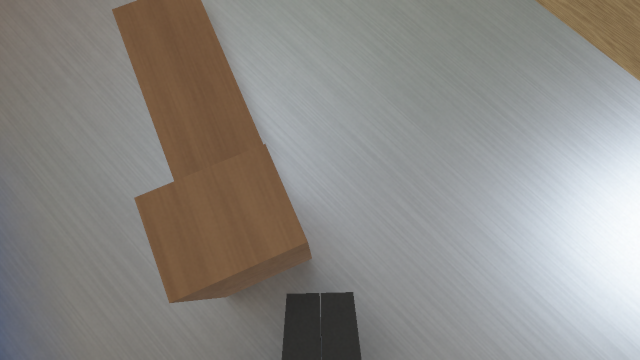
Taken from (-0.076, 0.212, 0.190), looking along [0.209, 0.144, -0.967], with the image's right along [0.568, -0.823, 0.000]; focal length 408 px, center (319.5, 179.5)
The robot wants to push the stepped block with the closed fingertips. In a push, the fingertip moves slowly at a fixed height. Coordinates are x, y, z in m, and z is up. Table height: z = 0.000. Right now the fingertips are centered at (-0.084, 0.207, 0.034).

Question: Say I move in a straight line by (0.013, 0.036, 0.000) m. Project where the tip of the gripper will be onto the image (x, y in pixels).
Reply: (262, 228)

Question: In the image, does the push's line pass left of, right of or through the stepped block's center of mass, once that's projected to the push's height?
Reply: Through it

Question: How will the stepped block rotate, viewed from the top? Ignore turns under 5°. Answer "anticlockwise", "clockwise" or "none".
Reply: none
